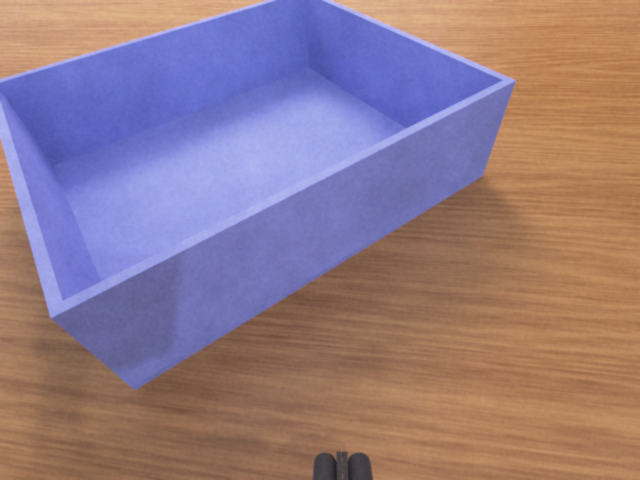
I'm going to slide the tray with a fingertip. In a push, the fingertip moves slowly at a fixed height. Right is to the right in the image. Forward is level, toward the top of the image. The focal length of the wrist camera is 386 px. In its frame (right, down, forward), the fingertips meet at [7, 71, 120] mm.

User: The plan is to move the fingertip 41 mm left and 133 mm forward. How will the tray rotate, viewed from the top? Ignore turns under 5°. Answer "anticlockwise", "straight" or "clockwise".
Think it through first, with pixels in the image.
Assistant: The push goes from [342, 466] to [257, 186].
In the image, it goes mostly up.
The center of mass is at [248, 146]. Projected to the push's height, it's at [250, 156].
The push's line passes through the center of mass.
Pushing up, through the center of mass, slides it with almost no turn.
Answer: straight

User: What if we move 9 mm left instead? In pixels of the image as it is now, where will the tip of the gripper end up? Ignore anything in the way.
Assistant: [312, 467]
